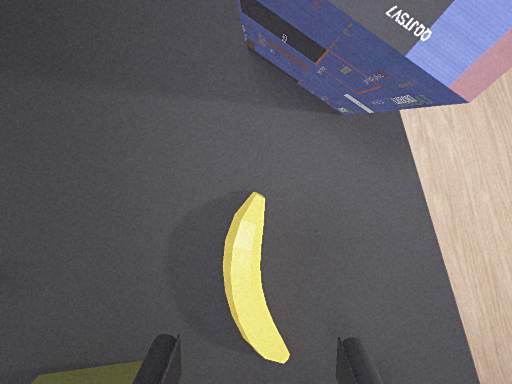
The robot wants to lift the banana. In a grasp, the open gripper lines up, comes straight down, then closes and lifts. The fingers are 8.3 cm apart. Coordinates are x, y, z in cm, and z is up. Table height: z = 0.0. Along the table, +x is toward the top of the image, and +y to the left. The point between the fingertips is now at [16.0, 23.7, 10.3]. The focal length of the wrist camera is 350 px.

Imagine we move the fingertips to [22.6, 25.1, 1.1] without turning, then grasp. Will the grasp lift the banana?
No
